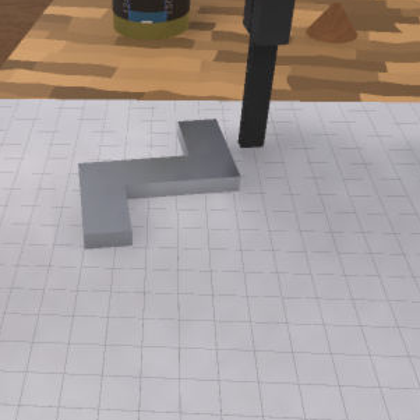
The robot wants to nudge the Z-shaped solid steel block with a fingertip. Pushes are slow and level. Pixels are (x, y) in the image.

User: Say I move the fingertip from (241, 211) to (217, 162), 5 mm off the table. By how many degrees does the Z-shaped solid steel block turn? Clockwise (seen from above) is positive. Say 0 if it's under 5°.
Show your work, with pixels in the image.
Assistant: In the image, it goes mostly up.
The center of mass is at (157, 176).
The push's line passes right of the center of mass.
Pushing up, right of the center of mass, turns it counterclockwise.
Answer: -21
